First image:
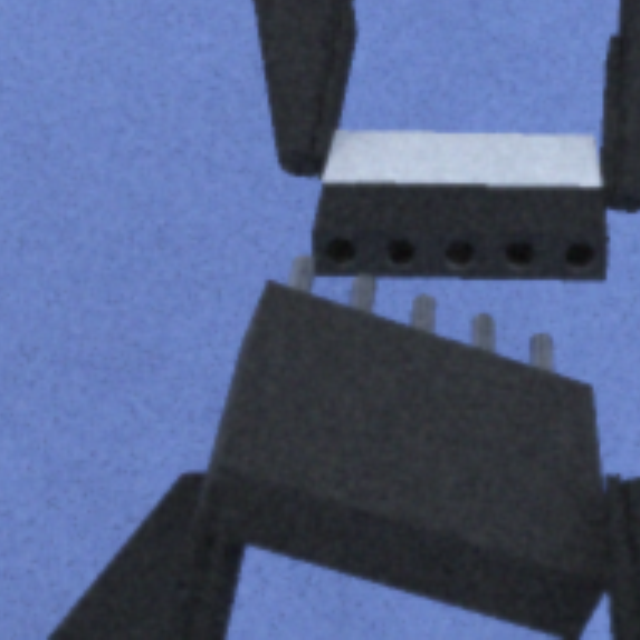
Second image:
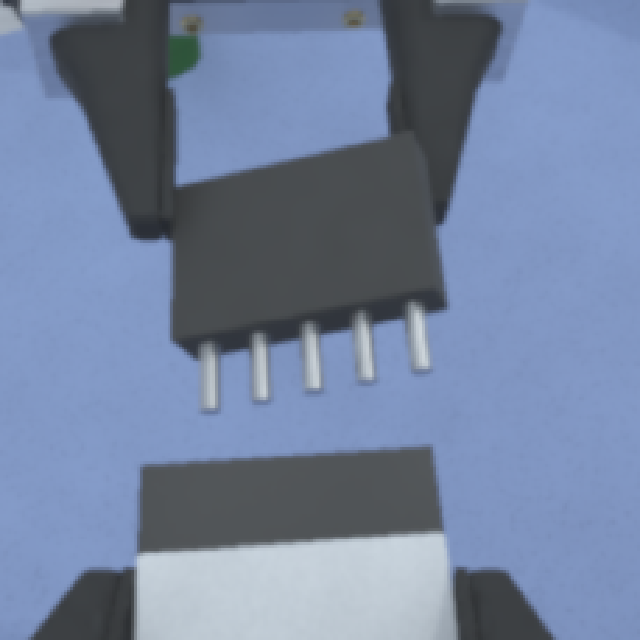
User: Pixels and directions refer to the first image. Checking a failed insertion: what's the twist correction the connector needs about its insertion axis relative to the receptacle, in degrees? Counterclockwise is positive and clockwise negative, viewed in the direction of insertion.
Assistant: 21°

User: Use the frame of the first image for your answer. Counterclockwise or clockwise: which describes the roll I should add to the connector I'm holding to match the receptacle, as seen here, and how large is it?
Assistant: Counterclockwise, 21°.

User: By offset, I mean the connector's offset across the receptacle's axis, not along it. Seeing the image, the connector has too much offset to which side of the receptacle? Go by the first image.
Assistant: The left

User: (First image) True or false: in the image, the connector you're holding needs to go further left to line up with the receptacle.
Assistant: False

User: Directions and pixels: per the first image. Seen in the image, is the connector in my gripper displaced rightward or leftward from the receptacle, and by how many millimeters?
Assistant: Leftward, 4.3 mm

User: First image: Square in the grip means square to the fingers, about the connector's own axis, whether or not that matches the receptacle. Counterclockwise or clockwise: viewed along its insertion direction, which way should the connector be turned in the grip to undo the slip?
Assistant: It should be turned counterclockwise in the grip.

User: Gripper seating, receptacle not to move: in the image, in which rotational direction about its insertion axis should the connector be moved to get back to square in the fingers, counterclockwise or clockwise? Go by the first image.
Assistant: Counterclockwise

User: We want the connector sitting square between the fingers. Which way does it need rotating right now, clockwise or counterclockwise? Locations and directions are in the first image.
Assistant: It needs rotating counterclockwise, by 21°.
